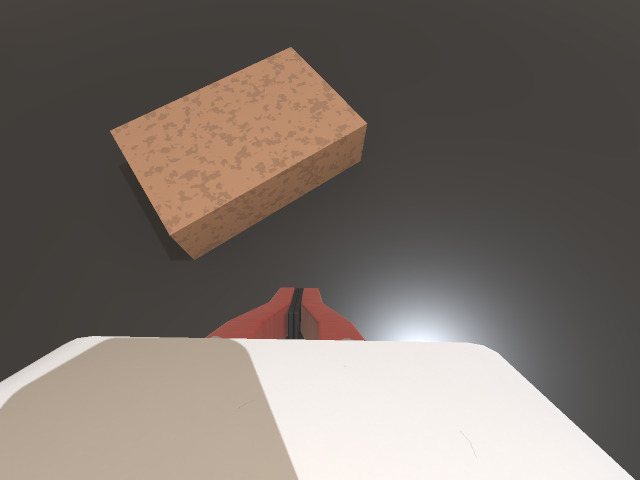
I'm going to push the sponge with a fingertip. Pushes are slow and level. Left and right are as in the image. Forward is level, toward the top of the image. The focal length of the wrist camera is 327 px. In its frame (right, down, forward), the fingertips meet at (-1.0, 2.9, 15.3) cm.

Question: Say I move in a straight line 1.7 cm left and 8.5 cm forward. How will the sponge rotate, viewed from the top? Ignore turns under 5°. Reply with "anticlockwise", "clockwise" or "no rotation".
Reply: anticlockwise
